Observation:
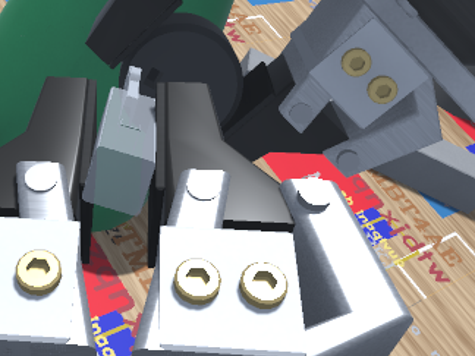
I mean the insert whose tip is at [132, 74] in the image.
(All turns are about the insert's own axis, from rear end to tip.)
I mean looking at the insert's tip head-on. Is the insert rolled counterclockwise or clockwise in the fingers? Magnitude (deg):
13.9 degrees counterclockwise
